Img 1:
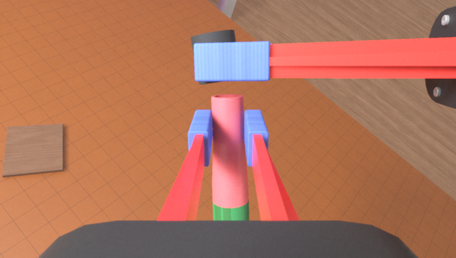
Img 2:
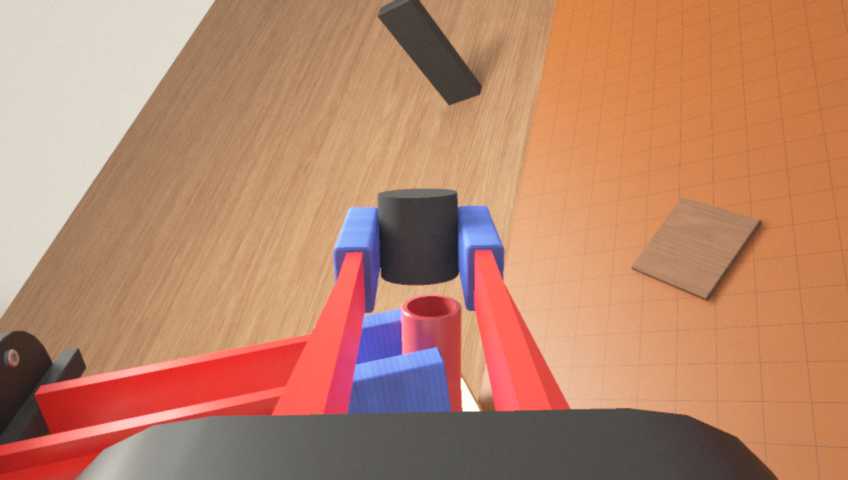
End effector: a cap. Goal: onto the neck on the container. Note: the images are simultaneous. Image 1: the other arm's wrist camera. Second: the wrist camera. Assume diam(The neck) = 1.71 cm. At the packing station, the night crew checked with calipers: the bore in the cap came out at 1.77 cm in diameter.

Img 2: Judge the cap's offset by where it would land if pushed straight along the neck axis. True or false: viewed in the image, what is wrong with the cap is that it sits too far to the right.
False
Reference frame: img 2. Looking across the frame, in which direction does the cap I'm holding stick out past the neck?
To the left.
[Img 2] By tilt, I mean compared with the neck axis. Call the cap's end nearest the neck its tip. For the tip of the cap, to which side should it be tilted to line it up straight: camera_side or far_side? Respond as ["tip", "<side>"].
["tip", "far_side"]
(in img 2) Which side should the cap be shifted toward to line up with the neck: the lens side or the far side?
the lens side
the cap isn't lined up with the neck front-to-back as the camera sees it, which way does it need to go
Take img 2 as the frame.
forward, toward the camera
